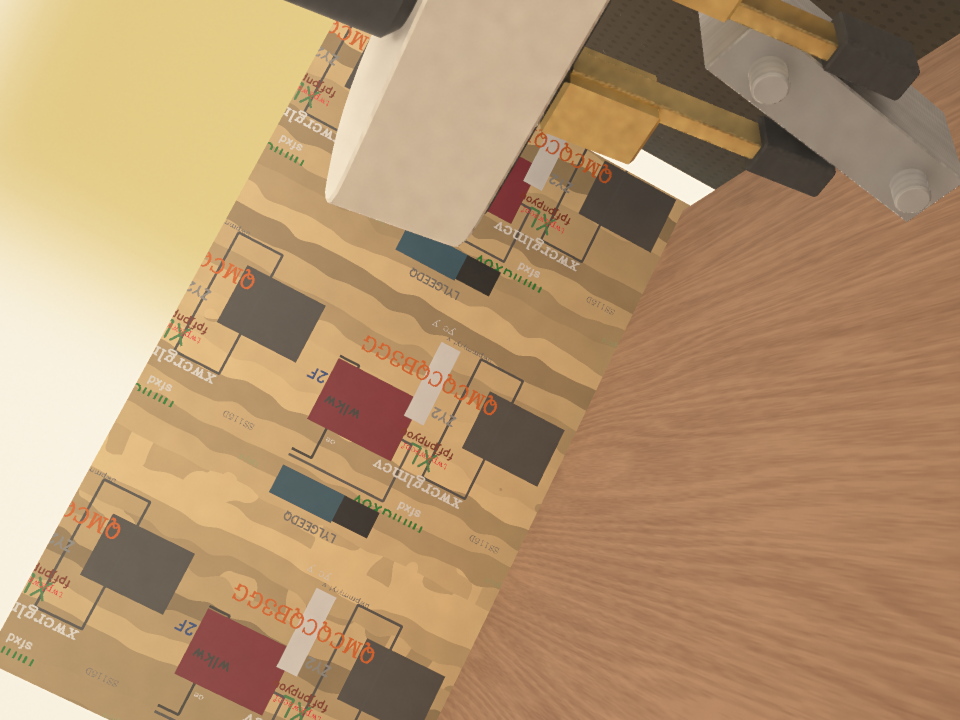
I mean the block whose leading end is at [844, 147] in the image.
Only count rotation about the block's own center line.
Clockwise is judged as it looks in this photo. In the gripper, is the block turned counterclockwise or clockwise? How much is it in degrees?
15 degrees clockwise
